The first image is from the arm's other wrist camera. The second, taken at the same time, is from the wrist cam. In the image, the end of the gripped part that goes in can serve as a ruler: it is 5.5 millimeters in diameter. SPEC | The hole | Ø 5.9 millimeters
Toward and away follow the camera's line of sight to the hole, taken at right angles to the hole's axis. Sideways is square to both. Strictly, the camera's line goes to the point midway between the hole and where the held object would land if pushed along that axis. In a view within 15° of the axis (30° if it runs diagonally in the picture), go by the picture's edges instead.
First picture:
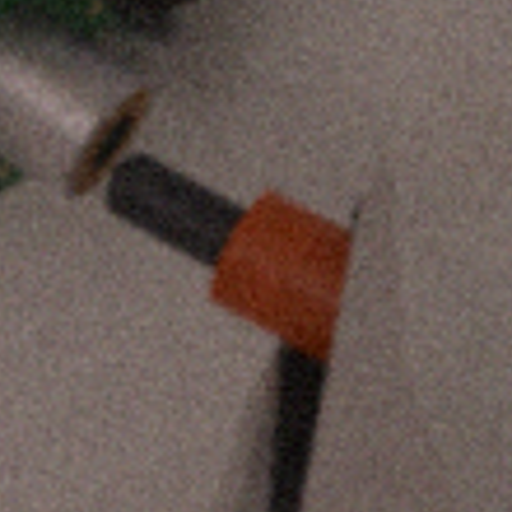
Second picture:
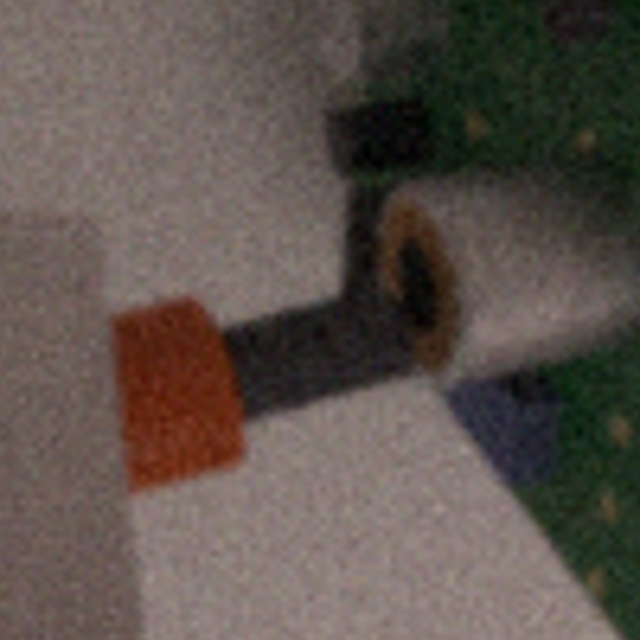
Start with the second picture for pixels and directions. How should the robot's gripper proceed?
Swing the gripped part's tail end 4° toward the top of the picture and 3° to the near side, pivoting on its tip. Shift the gripped part 2 mm toward the top of the picture and 3 mm to the far side. Then slide it straight in.
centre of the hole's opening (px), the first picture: (112, 141)
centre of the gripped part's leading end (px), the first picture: (117, 177)
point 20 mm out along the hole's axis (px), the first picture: (322, 277)
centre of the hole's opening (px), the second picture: (418, 286)
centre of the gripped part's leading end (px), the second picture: (401, 328)
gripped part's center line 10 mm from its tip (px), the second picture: (230, 376)
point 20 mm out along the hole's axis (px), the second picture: (80, 350)
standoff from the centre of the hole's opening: 3 mm
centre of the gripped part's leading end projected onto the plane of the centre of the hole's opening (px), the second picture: (446, 318)
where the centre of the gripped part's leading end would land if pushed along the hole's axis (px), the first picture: (88, 158)
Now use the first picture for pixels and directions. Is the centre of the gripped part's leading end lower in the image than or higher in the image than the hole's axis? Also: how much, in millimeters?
2 mm lower
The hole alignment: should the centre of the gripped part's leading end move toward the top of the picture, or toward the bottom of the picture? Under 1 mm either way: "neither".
up
